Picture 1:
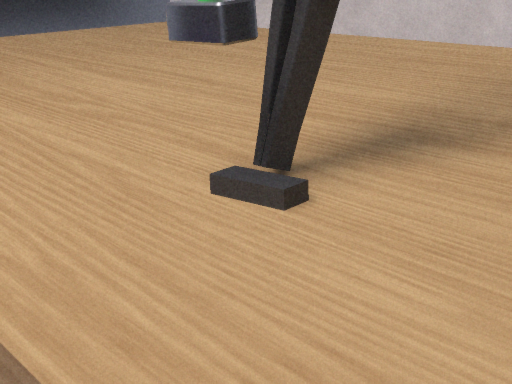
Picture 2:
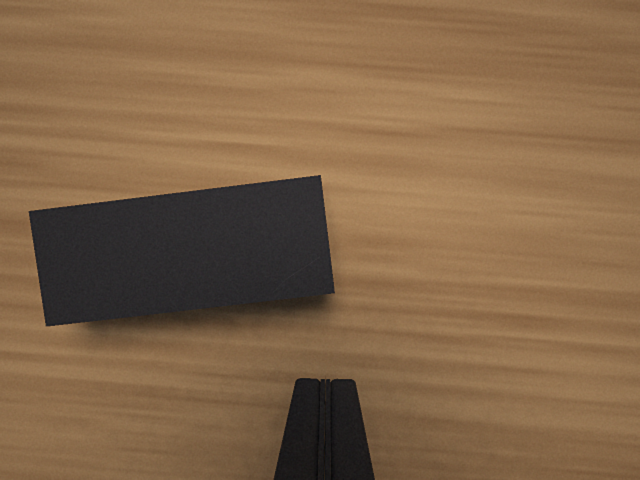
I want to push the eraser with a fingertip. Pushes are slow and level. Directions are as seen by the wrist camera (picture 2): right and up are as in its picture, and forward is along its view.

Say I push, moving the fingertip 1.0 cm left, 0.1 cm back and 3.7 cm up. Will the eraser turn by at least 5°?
Yes
